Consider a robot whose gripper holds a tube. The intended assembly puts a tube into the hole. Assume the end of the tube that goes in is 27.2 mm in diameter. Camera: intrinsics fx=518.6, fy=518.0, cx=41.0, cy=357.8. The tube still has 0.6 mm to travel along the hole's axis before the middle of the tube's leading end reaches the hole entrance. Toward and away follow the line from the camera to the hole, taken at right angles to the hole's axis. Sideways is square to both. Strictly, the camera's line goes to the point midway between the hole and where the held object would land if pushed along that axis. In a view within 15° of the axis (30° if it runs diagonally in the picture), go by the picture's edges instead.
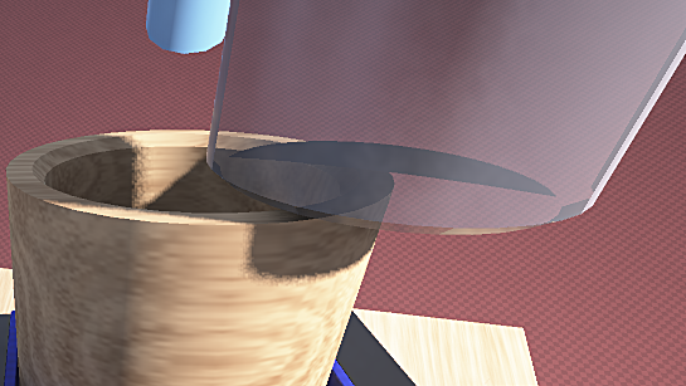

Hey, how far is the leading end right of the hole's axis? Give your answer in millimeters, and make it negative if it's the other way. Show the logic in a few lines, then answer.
Leading end at [372, 177], hole at [185, 163]
Gap along the axis ≈ 0.6 mm
Pushed straight in, it lands at [369, 184]
Its miss has a component of 184.7 px right
Scale that way ≈ 11.68 px/mm
Offset = 184.7 / 11.68 = 15.8 mm
Answer: 15.8
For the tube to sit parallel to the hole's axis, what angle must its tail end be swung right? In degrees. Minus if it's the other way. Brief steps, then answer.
Leading end at [372, 177]
10 mm back along its center line: [420, 37]
If it were straight, that would be at [416, 37]
The difference has a component of 3.0 px right
At about 16.03 px/mm, that's 3.0 / 16.03 = 0.2 mm
Its tail end leans asin(0.2 / 10) = 1° that way, so its leading end points left
Answer: -1
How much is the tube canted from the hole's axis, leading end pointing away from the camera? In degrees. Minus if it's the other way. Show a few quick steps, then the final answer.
If it were straight, the tube would be seen about 77° from end-on
It's seen about 75° from end-on
Its tail end leans 77 - 75 = 2° closer to the camera, so its leading end points farther from the camera
Answer: 2
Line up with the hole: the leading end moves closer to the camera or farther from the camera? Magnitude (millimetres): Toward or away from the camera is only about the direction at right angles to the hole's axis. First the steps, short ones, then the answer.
Leading end at [372, 177], hole at [185, 163]
Gap along the axis ≈ 0.6 mm
Pushed straight in, it lands at [369, 184]
Its miss has a component of 8.4 px closer to the camera
Scale that way ≈ 2.74 px/mm
Offset = 8.4 / 2.74 = 3.1 mm
Answer: 3.1 mm farther
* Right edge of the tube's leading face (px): [553, 192]
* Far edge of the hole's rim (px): [206, 136]
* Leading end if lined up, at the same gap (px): [186, 157]
